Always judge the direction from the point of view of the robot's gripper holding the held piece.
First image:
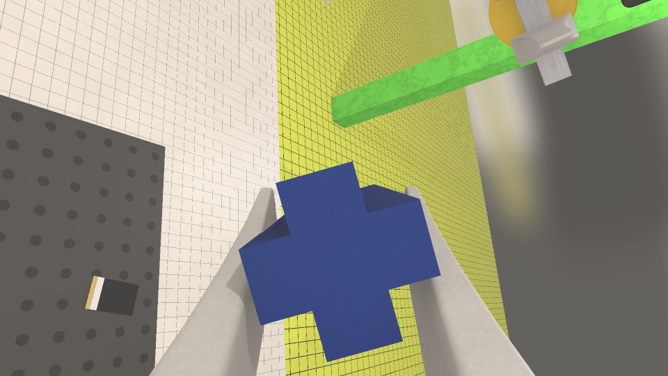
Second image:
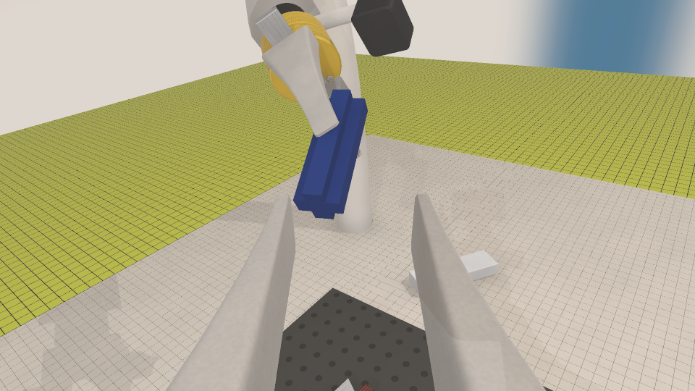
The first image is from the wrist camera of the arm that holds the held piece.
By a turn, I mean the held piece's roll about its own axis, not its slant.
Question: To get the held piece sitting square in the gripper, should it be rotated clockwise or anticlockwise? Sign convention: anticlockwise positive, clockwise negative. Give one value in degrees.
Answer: -15

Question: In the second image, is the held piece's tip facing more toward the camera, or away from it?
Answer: toward
